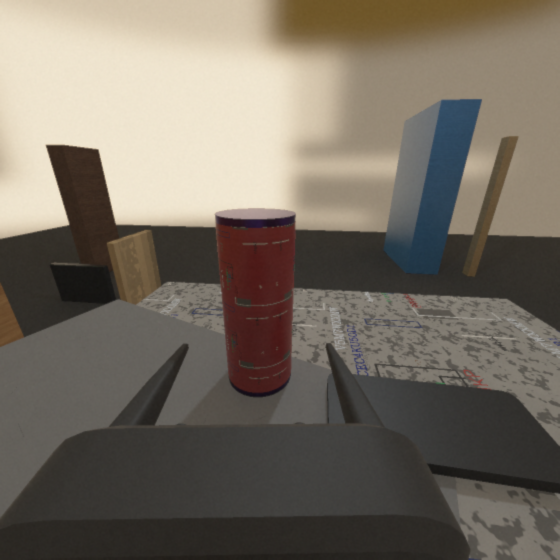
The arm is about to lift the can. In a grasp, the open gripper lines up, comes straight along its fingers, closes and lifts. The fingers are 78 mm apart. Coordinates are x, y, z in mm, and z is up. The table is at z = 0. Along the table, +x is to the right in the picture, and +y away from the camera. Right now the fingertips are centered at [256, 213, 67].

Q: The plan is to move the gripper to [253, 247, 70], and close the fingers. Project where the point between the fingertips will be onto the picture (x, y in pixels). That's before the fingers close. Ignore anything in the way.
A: [257, 311]

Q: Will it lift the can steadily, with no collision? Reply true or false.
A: false

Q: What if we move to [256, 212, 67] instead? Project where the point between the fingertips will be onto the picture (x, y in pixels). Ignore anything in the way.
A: [257, 347]

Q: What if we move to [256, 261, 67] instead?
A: [262, 306]
